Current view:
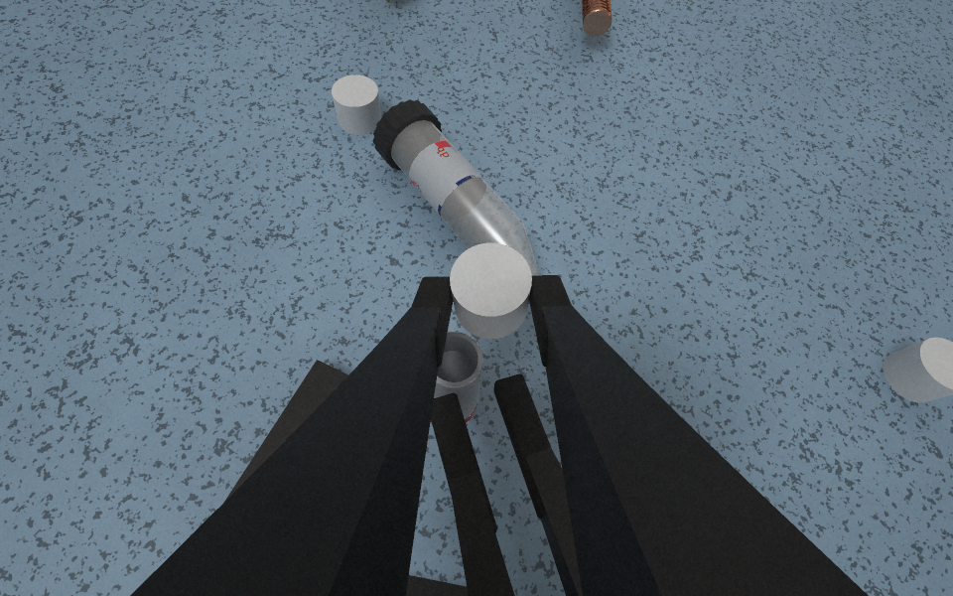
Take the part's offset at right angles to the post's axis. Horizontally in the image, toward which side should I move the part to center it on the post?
The left.
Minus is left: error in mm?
7.8 mm
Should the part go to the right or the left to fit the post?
It should go to the left.
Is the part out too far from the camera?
Yes
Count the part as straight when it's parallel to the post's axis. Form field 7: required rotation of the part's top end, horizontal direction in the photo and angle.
Right, 6°
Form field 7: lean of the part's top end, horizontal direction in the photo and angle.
Left, 6°
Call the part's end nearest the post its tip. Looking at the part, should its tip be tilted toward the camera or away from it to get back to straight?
toward
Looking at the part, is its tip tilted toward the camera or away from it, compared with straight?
away
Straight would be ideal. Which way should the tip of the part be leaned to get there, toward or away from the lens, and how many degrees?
Toward the lens, 4°
